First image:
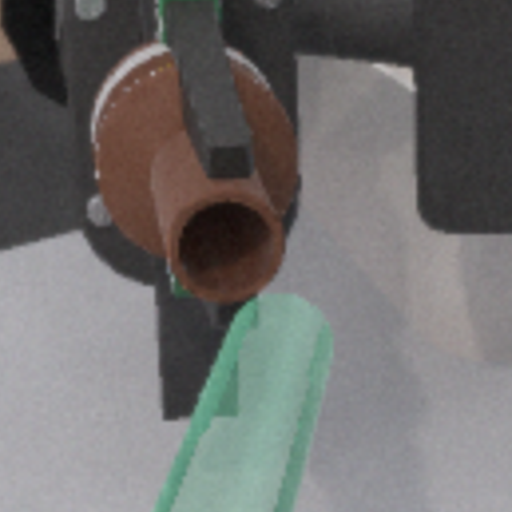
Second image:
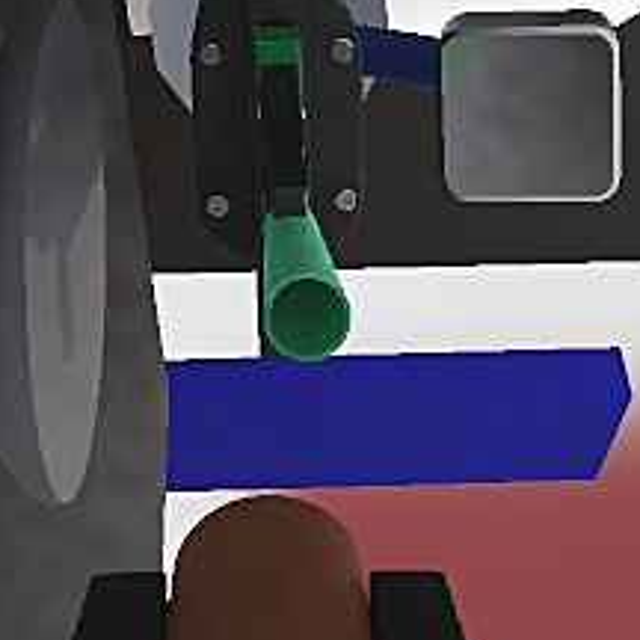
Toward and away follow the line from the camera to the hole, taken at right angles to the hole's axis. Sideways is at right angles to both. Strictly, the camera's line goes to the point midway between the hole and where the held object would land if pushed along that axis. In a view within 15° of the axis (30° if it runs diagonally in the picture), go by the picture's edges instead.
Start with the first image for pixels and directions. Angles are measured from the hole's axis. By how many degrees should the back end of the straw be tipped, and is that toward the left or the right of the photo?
14°, toward the right.
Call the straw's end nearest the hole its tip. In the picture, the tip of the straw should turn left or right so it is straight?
left
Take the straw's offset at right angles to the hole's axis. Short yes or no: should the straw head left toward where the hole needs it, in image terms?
Yes
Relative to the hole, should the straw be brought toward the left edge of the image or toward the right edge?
It should be brought toward the left edge.
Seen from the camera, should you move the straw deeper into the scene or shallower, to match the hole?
Deeper
